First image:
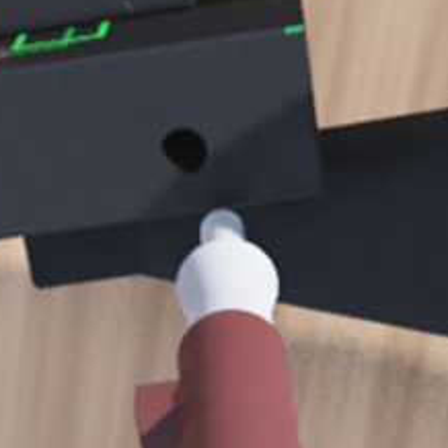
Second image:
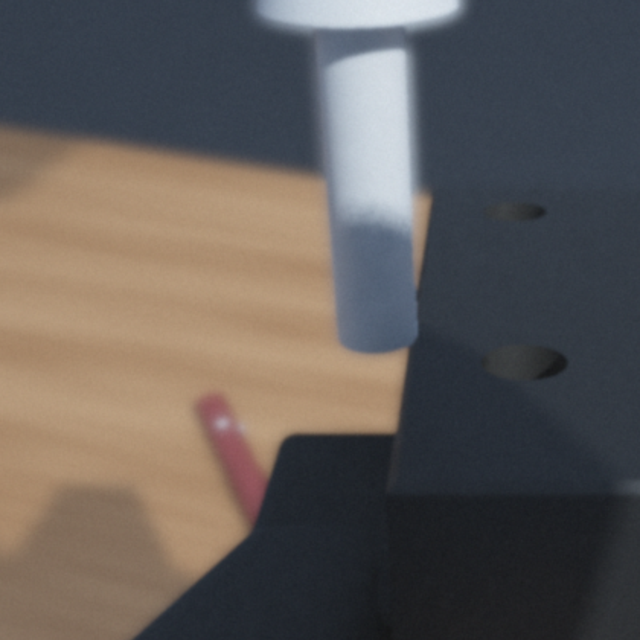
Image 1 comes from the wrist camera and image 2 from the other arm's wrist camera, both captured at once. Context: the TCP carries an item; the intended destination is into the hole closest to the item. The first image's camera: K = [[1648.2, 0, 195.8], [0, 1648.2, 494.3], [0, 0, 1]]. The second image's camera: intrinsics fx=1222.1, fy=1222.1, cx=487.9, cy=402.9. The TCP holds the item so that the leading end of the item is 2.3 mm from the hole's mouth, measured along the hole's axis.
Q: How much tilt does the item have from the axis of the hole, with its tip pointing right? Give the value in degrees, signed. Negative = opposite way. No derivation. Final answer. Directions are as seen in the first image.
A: -2.3
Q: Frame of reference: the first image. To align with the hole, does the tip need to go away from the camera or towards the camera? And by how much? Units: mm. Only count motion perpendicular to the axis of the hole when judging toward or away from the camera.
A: towards, 6 mm
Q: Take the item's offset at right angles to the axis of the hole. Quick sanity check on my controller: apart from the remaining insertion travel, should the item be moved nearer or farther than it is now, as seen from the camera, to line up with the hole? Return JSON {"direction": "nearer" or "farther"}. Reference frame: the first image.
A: {"direction": "nearer"}
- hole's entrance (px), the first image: (183, 151)
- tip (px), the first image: (222, 229)
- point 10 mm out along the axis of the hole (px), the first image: (179, 185)
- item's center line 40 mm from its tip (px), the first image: (237, 424)
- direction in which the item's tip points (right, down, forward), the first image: [-0.01, -0.46, 0.89]
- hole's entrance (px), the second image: (524, 361)
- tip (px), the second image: (377, 338)
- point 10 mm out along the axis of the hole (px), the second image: (527, 154)
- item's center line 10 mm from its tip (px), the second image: (364, 117)
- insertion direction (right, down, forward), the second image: [0.00, 0.90, 0.44]
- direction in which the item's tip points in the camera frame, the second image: [0.01, 0.88, 0.47]
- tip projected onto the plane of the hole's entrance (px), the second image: (379, 383)
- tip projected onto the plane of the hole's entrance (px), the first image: (222, 221)
